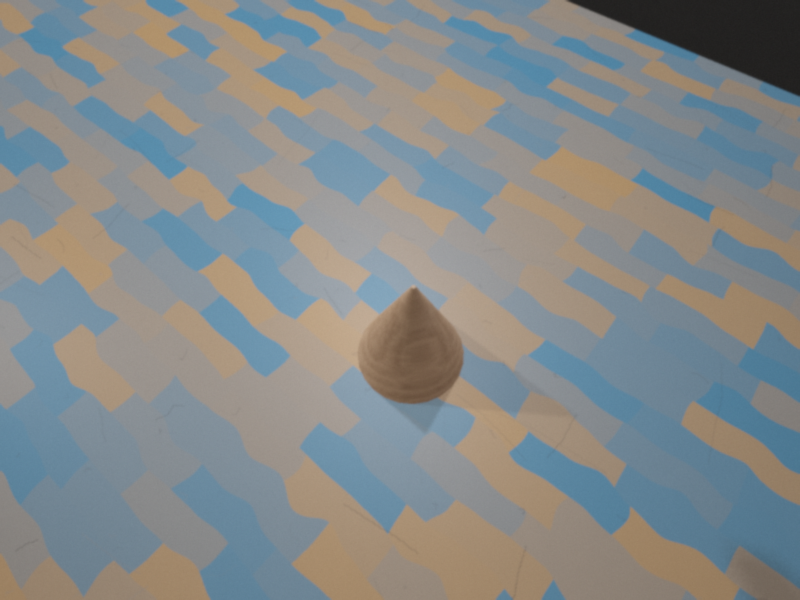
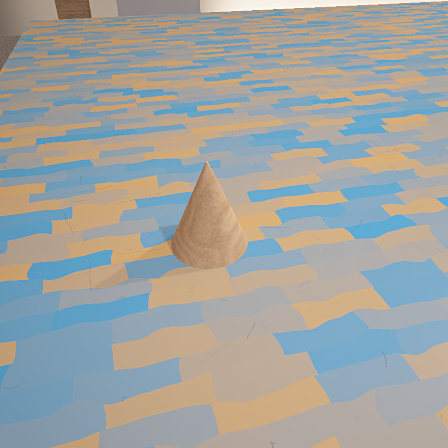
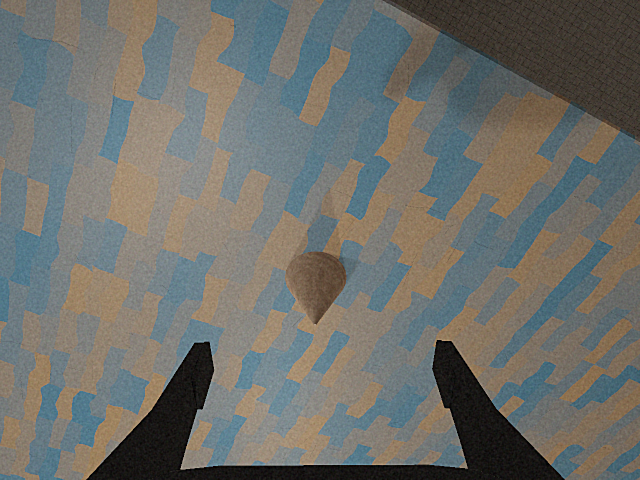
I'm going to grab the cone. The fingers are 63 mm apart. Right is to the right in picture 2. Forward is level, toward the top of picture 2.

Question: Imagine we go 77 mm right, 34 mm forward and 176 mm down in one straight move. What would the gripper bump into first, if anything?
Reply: The cone
